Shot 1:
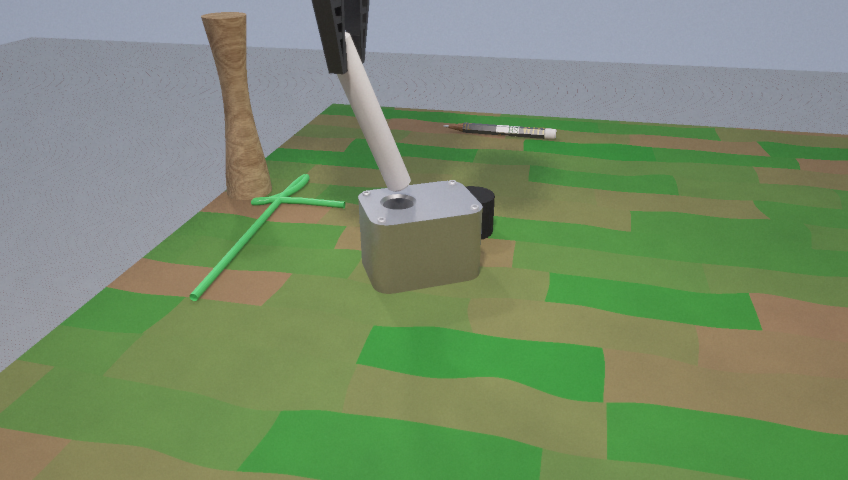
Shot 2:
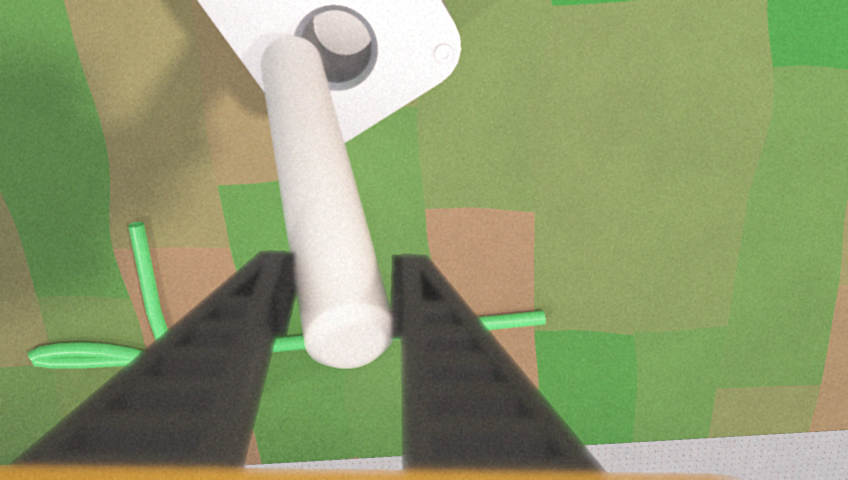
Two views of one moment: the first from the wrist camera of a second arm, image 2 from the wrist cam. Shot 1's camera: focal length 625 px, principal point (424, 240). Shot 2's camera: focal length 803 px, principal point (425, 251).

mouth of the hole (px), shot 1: (398, 201)
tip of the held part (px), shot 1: (400, 186)
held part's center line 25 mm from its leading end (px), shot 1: (384, 148)
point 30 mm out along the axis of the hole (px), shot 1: (397, 150)
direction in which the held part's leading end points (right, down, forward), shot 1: [0.33, 0.77, 0.54]
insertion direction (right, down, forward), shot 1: [0.00, 0.88, 0.47]
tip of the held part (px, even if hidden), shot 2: (290, 60)
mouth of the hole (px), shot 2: (335, 48)
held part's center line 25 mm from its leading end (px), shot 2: (302, 117)
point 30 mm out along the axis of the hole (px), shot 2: (325, 76)
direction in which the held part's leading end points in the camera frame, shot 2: [-0.23, -0.65, 0.72]
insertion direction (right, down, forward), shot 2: [-0.04, -0.42, 0.91]
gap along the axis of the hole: 4.6 mm
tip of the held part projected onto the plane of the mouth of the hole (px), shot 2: (292, 56)
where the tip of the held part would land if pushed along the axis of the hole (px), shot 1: (400, 194)

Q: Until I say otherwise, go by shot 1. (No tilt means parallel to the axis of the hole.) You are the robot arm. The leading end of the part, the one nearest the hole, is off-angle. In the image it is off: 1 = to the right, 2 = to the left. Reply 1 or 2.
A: 1

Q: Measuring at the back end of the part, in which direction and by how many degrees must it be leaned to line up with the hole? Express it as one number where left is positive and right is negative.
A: -20°

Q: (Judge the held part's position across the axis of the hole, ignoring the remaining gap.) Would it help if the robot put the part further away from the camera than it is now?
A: No

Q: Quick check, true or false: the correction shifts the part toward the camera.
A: True

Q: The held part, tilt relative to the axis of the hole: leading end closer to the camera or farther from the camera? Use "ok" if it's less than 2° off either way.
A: farther

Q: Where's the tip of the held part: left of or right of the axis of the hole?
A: right
